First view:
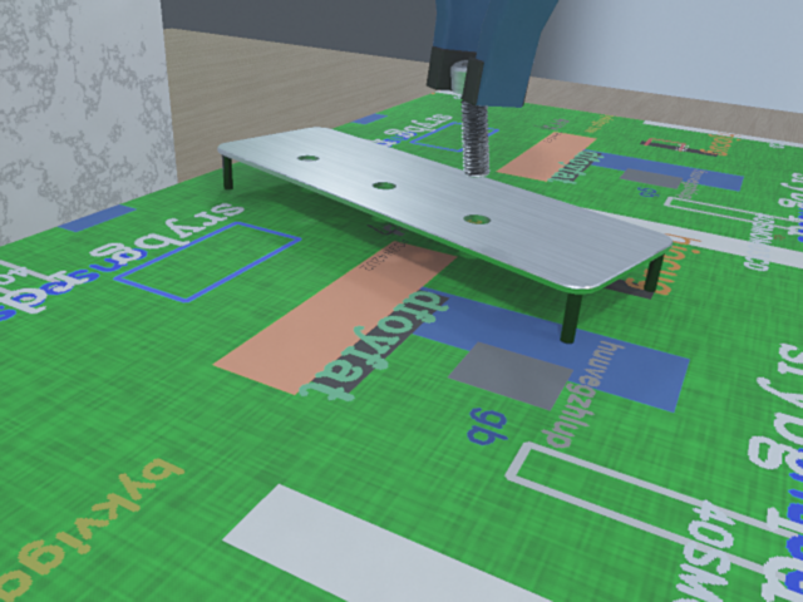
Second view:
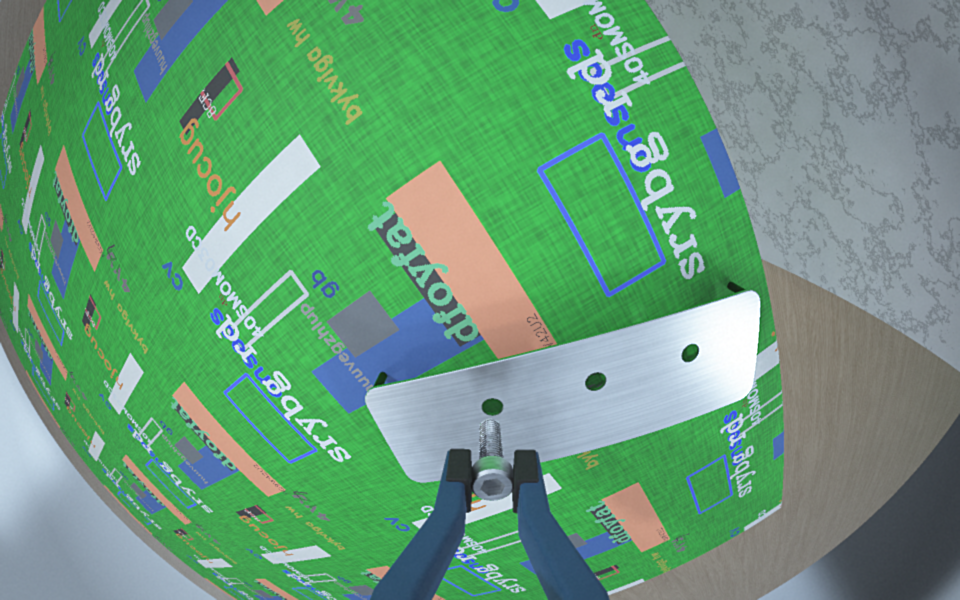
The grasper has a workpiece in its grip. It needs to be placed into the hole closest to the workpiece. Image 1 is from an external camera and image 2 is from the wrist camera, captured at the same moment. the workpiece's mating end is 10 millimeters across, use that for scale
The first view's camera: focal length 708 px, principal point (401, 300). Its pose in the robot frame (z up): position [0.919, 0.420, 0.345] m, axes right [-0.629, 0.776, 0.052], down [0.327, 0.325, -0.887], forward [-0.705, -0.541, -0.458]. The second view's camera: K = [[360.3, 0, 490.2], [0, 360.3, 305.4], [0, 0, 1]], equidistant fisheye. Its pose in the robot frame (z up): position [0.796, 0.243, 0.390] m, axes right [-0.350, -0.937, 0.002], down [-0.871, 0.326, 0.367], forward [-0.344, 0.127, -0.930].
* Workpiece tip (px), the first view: (476, 173)
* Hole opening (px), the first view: (477, 219)
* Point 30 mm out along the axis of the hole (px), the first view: (485, 144)
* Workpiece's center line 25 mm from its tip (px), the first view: (474, 108)
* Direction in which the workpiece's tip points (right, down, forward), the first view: [0.09, 0.86, 0.50]
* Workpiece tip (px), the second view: (489, 427)
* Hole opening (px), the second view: (492, 407)
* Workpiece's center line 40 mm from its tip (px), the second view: (492, 486)
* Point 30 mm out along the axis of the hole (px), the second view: (492, 448)
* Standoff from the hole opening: 0.020 m
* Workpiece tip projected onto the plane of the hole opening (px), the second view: (489, 401)
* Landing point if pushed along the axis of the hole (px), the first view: (471, 221)

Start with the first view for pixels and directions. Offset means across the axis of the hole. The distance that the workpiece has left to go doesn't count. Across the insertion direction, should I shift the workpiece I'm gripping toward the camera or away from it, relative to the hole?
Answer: I should shift it away from the camera.

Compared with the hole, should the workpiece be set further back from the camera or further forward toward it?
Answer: Further back

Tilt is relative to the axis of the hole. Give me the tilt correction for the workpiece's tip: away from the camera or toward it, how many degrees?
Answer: Toward the camera, 4°

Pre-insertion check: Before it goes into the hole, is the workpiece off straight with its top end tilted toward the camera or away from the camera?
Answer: Its top end is tilted 4° toward the camera.

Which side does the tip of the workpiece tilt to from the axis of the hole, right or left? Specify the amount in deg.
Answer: Right, 8°

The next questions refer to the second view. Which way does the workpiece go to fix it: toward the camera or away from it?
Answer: Away from the camera, 3 mm.

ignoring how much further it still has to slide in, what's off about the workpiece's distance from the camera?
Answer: it's too close
